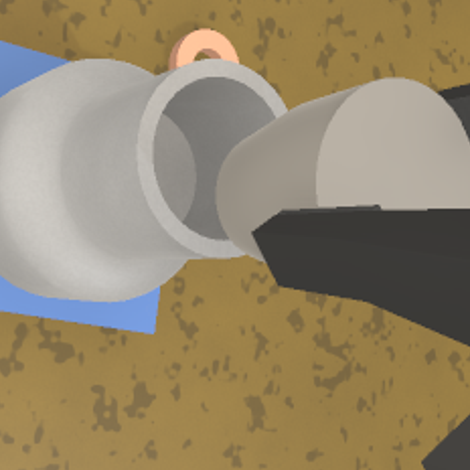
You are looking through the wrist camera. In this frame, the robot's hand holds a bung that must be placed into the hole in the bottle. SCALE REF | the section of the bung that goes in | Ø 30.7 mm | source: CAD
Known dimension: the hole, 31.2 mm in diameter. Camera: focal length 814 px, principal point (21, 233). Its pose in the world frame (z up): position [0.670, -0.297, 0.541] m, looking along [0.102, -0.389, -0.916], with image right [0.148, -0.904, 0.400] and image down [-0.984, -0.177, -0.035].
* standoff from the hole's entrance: 7.0 mm
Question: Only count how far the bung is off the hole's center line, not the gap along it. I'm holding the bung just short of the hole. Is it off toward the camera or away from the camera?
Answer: It's off away from the camera.
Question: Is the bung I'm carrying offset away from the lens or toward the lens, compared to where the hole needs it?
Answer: It's offset away from the lens.
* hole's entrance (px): (222, 158)
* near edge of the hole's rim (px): (153, 167)
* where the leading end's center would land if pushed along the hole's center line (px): (243, 199)
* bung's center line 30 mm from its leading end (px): (401, 186)
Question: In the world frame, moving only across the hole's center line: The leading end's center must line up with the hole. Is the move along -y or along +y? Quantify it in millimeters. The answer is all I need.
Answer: +y, 5.9 mm
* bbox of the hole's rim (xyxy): [152, 77, 287, 240]
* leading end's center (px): (268, 196)
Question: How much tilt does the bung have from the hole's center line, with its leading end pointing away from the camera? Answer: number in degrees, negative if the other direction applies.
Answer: 1
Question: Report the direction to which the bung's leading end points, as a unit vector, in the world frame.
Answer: [0.03, -0.01, -1.00]
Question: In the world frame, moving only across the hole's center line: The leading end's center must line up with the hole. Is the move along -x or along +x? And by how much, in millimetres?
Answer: +x, 6.8 mm
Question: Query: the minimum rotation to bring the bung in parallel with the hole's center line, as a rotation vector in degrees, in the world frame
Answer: [1, 2, 0]
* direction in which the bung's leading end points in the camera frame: [-0.38, 0.01, 0.92]
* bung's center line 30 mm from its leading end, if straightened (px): (404, 181)
